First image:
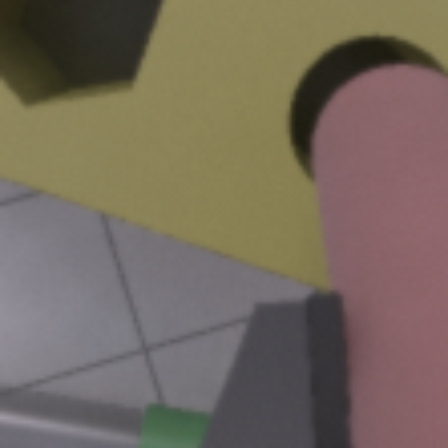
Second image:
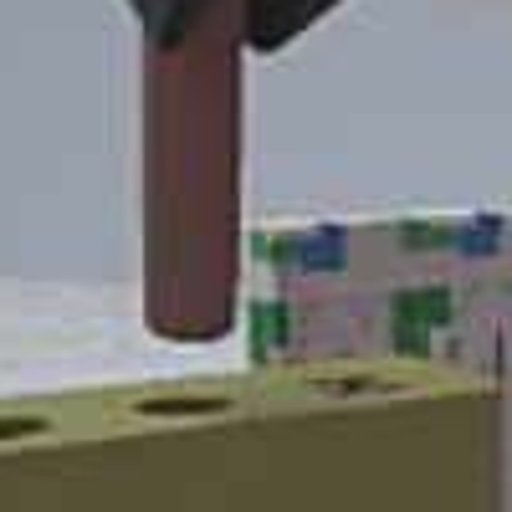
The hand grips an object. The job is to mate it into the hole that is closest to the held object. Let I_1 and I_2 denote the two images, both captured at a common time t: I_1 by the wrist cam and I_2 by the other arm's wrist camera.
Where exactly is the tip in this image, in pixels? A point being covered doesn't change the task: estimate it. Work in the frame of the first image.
(399,148)
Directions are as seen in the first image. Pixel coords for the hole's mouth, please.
(376,122)
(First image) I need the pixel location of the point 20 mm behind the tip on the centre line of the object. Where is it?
(418,196)
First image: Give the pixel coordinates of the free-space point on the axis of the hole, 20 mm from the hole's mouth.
(392,136)
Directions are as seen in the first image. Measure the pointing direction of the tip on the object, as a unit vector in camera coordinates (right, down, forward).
[-0.09, -0.22, 0.97]
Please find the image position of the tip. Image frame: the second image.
(190,333)
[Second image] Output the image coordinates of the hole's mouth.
(185,405)
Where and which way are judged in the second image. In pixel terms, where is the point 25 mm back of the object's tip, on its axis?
(191,205)
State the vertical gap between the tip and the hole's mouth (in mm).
14.4
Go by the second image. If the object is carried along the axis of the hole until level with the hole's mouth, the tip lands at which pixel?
(196,405)
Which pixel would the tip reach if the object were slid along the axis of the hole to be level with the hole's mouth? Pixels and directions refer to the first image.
(386,137)
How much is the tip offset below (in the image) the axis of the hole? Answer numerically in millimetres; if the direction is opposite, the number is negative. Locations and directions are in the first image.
1.7
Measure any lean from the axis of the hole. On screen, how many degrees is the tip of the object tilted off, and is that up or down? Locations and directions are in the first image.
8°, up
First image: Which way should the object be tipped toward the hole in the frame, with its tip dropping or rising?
dropping
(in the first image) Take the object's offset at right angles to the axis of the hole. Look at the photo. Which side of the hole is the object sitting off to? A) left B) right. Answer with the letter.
B
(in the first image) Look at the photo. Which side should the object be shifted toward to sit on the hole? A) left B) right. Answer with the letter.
A
